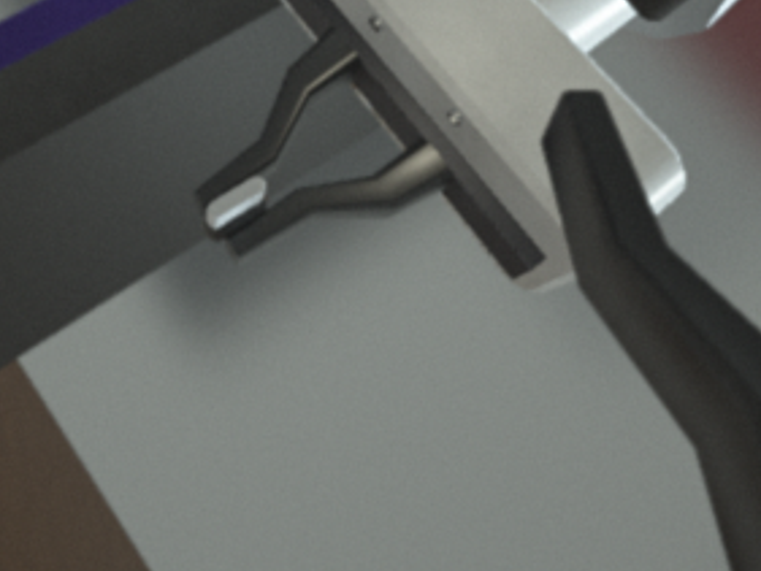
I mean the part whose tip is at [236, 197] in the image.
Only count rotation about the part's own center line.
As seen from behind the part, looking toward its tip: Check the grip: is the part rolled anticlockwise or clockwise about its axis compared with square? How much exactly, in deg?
4° anticlockwise
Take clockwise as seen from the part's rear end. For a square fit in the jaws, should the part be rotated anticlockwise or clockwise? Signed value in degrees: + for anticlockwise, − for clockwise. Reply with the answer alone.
-4
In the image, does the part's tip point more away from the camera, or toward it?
Toward
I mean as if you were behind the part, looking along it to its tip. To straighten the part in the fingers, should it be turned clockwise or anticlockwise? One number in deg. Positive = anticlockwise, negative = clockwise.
-4
